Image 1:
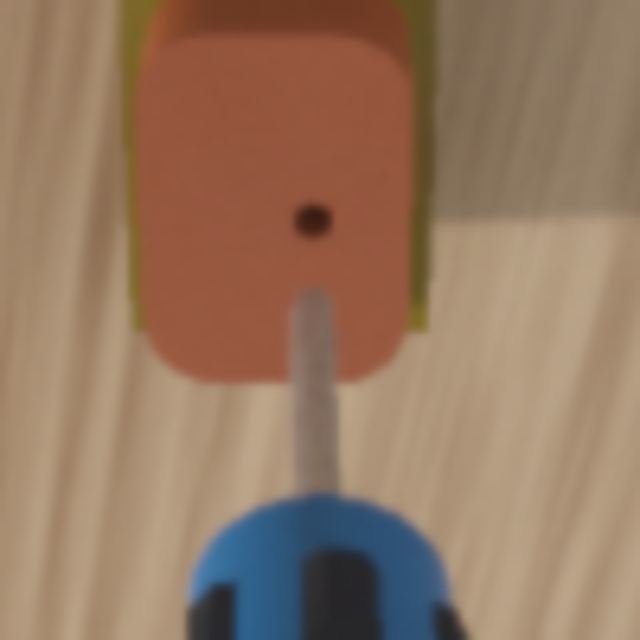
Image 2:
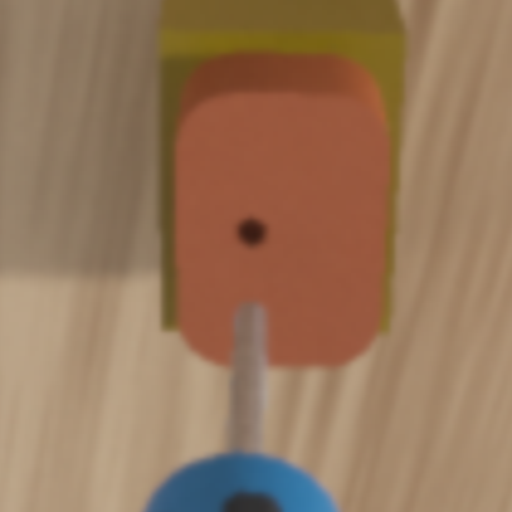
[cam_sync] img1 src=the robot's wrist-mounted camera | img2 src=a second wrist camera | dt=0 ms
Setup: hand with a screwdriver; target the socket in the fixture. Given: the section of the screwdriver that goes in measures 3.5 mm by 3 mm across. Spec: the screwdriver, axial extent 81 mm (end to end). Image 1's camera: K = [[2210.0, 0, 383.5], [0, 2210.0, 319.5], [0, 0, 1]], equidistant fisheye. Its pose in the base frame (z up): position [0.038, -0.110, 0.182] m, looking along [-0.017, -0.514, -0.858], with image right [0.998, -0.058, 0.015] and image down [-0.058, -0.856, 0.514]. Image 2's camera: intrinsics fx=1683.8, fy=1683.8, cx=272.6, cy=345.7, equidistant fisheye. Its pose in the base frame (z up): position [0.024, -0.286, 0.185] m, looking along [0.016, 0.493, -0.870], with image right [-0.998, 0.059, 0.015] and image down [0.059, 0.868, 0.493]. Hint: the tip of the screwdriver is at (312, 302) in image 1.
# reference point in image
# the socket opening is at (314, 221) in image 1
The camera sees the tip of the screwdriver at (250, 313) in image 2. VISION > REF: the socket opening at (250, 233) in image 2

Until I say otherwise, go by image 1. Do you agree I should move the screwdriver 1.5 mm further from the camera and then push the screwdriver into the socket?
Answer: Not yet. Twist the screwdriver 15 degrees anticlockwise, as seen from its back end. Then make that move, and push it straight in.

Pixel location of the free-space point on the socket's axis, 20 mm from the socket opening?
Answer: (311, 340)

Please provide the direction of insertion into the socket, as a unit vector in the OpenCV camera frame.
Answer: [-0.01, -0.51, 0.86]

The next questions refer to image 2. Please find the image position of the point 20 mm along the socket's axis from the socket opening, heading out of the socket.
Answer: (251, 316)

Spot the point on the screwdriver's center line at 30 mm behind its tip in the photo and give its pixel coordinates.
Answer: (243, 473)

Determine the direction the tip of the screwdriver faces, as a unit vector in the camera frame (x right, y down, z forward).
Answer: [0.01, -0.50, 0.87]

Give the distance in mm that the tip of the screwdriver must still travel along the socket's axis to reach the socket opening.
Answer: 16.6 mm

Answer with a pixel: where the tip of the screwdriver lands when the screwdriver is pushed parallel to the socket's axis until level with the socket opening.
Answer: (250, 244)

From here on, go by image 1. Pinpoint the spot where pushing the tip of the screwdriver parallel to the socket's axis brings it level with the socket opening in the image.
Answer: (315, 206)

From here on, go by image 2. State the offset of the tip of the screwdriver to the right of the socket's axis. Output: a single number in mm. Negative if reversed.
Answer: -0.1
